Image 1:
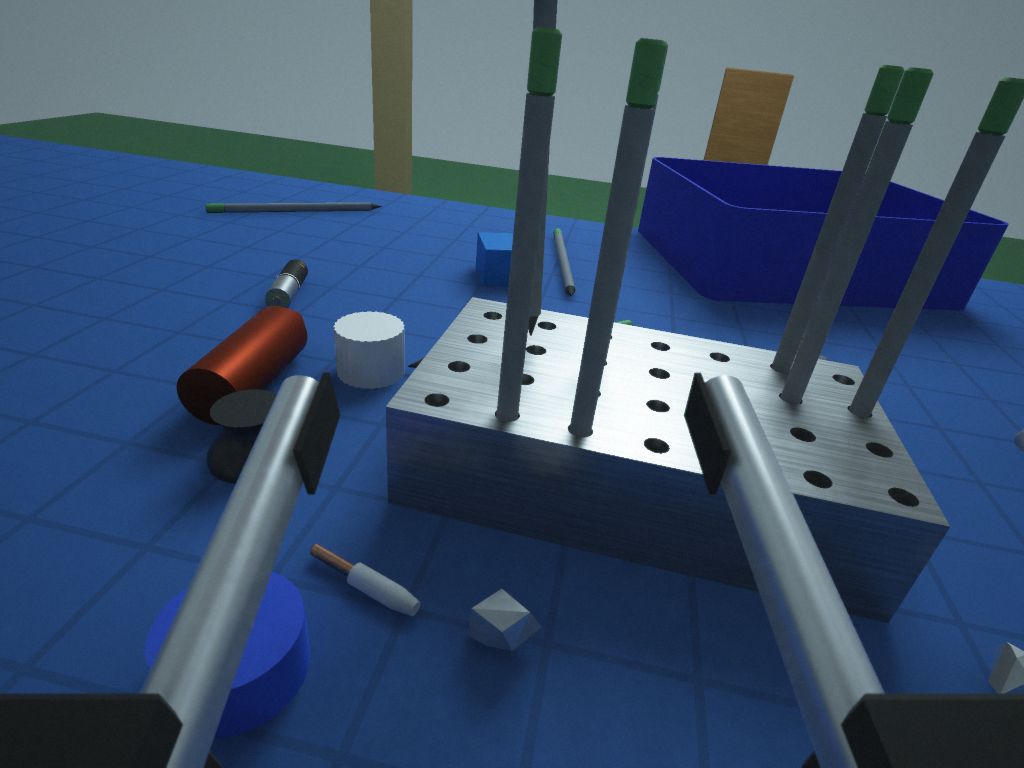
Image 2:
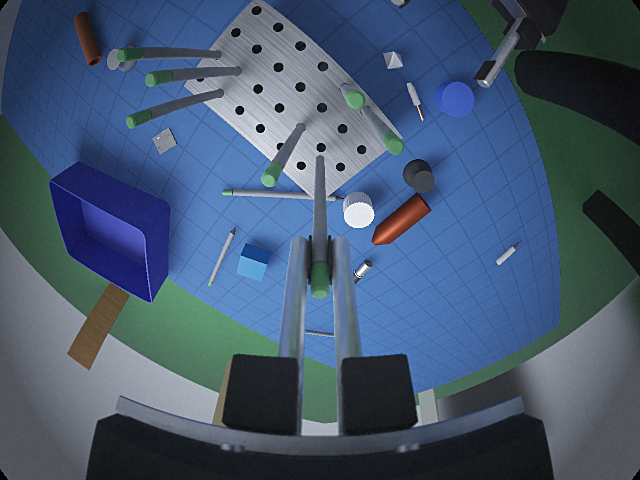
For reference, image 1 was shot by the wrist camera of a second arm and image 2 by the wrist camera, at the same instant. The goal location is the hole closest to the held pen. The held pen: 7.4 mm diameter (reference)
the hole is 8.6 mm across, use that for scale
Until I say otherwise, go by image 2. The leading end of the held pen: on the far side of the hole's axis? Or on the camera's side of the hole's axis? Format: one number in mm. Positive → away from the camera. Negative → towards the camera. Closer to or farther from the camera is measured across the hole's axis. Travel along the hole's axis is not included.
6

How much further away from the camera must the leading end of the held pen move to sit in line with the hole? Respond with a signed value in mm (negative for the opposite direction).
-6

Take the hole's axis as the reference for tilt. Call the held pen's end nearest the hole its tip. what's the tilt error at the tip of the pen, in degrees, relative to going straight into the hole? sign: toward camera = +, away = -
+1.6°

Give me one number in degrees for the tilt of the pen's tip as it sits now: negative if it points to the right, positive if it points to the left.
+3.5°

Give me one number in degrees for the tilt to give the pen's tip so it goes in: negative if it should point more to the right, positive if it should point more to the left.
-3.5°
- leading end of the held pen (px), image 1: [530, 335]
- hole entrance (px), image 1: [536, 350]
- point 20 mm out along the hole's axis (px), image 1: [541, 305]
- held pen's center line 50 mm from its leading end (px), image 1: [536, 214]
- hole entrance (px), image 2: [321, 147]
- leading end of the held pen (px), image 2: [320, 155]
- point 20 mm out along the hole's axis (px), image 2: [319, 154]
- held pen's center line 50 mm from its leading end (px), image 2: [320, 180]
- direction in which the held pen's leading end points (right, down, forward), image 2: [0.00, -0.64, 0.76]
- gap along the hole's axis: 4 mm
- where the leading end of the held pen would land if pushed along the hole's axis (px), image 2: [320, 153]
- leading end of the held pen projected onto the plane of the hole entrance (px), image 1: [529, 343]
